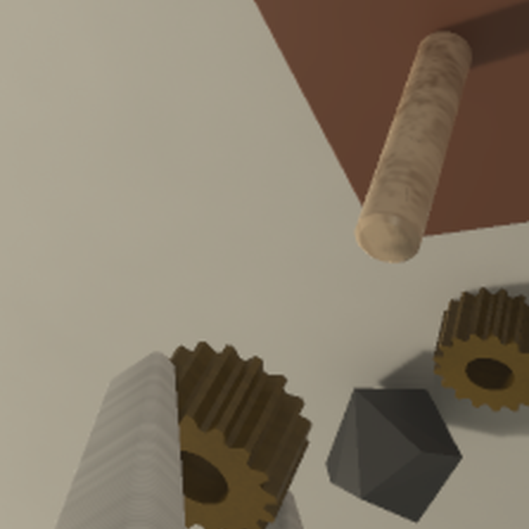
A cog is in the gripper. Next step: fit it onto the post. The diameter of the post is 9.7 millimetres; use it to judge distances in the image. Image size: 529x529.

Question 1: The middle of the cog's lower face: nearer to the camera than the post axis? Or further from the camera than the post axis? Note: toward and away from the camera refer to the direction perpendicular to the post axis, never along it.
Further
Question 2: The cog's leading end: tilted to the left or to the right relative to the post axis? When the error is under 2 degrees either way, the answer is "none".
Right
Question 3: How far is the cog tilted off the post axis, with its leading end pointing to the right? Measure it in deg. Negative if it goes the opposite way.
5
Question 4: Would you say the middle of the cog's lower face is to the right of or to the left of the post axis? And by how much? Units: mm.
Left, 12.6 mm
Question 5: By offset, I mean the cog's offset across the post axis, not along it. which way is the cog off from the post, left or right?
left
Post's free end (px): [385, 242]
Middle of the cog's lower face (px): [233, 405]
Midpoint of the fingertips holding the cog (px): [203, 438]
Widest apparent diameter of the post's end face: 55 px
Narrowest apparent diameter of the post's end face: 38 px
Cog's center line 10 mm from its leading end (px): [205, 456]
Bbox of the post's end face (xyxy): [359, 222, 413, 262]
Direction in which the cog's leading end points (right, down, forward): [0.42, -0.50, 0.76]
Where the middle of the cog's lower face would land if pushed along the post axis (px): [276, 300]
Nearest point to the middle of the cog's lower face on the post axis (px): [351, 352]
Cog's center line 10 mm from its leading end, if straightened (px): [210, 461]
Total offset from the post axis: 24.6 mm
